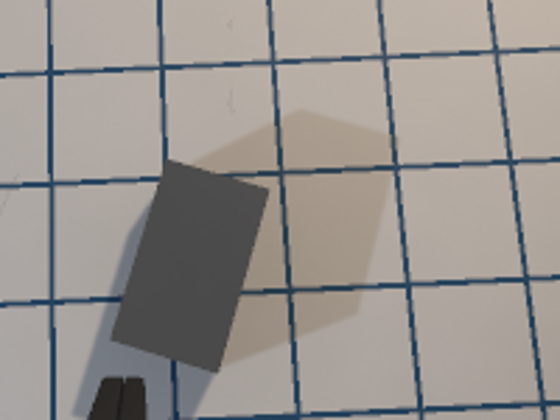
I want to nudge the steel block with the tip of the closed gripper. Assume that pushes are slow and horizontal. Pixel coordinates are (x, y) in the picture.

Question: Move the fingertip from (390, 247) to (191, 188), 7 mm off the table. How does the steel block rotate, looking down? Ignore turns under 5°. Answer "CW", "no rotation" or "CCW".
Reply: CCW

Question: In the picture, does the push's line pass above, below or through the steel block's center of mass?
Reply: Above it

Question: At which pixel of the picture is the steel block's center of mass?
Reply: (191, 266)

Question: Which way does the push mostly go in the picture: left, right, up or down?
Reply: left
